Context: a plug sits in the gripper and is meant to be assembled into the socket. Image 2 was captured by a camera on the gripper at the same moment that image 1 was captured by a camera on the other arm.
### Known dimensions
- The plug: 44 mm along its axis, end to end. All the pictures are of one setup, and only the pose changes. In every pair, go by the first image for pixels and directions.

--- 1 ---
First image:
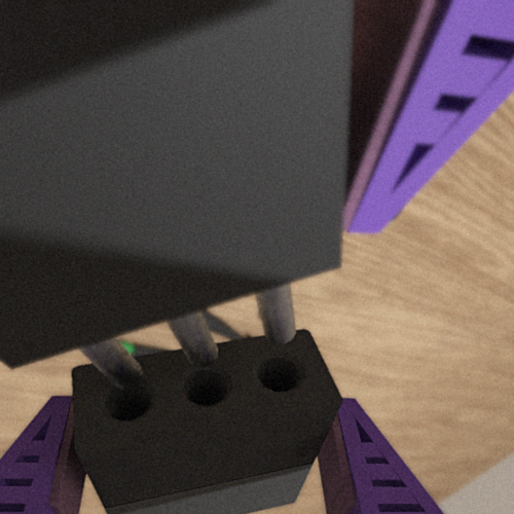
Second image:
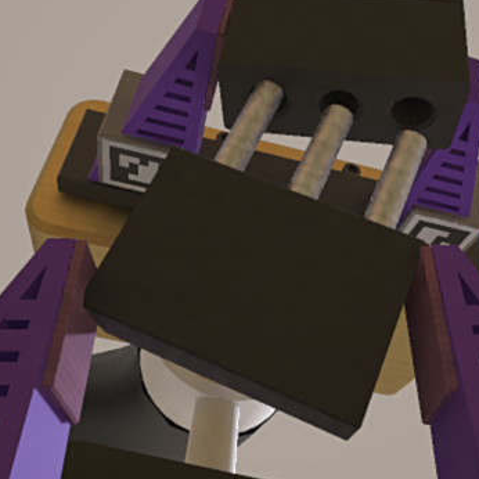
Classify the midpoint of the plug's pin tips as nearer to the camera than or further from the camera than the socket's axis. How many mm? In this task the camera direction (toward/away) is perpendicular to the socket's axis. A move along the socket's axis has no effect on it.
3 mm further

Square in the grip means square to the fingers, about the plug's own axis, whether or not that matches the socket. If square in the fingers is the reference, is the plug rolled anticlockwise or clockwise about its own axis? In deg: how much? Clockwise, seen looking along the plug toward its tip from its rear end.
2° anticlockwise

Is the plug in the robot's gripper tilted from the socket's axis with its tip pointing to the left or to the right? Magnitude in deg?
14° right

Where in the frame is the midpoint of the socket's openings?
[205, 384]

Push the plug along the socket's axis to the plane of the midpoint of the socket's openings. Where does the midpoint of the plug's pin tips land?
[202, 370]

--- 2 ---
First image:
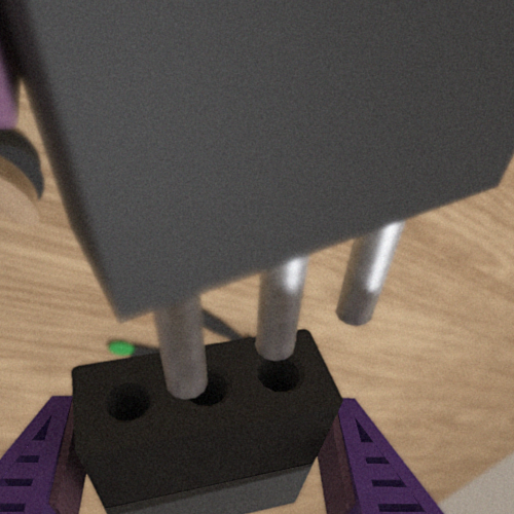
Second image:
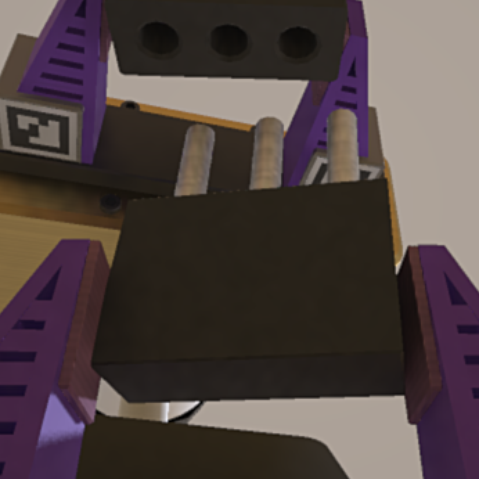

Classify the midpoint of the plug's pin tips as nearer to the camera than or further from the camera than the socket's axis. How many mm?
3 mm nearer

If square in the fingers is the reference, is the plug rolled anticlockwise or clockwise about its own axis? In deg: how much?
13° anticlockwise

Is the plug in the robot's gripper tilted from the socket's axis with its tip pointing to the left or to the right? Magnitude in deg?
3° right

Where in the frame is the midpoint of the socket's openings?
[205, 384]

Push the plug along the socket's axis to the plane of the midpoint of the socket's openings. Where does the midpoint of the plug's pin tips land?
[262, 406]

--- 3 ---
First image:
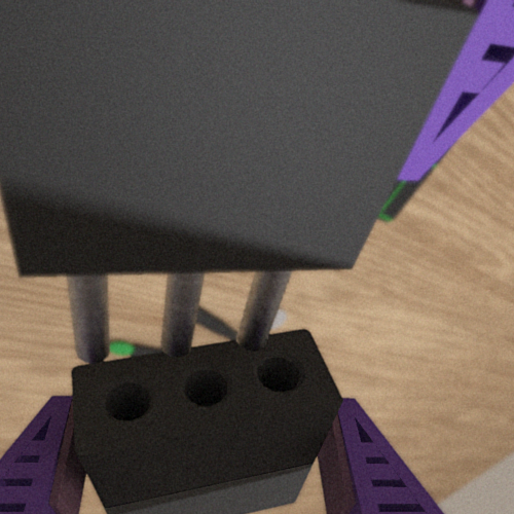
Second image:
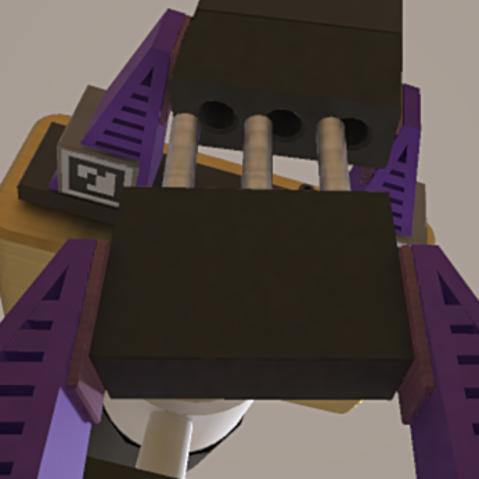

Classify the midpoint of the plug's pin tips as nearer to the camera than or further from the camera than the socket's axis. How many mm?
4 mm further

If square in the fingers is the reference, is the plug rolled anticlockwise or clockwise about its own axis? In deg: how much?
0°

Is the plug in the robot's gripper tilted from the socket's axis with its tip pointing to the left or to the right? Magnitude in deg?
8° left

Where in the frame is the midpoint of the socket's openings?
[205, 384]

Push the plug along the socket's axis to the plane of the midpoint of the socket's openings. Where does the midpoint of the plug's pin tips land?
[177, 365]
